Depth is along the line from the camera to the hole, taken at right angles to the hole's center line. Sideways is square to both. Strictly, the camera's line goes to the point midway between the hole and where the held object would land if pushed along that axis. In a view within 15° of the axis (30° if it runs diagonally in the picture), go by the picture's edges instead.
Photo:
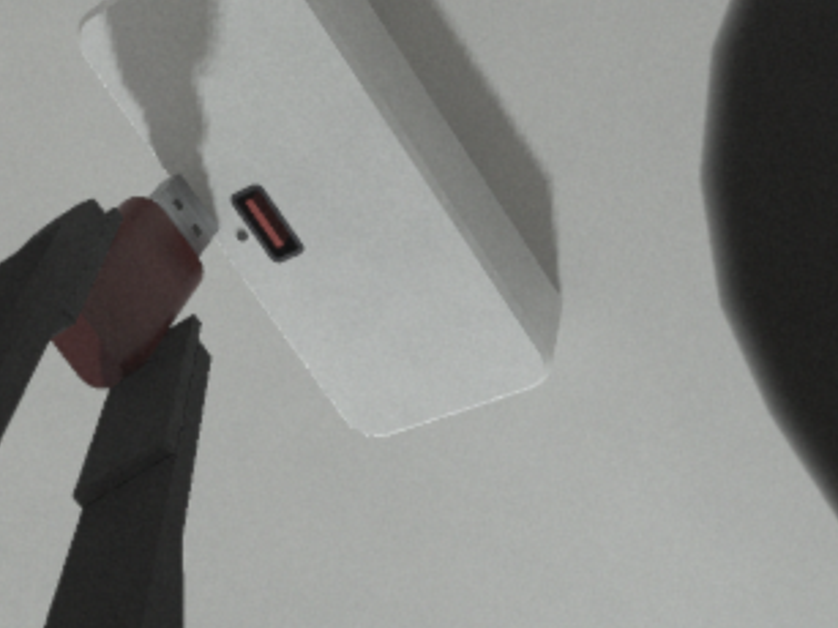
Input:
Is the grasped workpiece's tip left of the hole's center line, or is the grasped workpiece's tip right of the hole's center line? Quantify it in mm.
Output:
Left, 12.2 mm
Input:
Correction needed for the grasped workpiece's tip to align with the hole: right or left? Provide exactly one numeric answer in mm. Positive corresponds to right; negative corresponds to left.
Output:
+12.2
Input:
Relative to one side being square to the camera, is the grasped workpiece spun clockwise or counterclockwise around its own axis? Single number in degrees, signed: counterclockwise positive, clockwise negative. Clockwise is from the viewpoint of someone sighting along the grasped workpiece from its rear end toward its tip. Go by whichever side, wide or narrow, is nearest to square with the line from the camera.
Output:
-20
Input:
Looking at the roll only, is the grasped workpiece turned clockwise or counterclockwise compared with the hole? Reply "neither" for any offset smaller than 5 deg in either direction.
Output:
neither
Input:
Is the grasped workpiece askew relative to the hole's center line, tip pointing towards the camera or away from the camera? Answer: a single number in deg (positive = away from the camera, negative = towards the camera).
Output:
0
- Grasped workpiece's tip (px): [190, 204]
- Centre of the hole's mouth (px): [267, 223]
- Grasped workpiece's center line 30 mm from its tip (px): [110, 307]
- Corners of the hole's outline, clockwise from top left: [233, 199], [257, 187], [300, 248], [276, 259]
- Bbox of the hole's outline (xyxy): [233, 187, 300, 259]
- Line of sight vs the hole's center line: 37 deg
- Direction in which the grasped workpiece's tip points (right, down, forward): [0.31, -0.41, 0.86]
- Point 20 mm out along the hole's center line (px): [223, 291]
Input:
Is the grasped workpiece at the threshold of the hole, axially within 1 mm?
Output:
Yes
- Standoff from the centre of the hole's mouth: 0.2 mm
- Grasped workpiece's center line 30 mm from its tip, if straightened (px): [111, 307]
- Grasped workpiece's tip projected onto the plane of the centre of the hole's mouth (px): [191, 204]
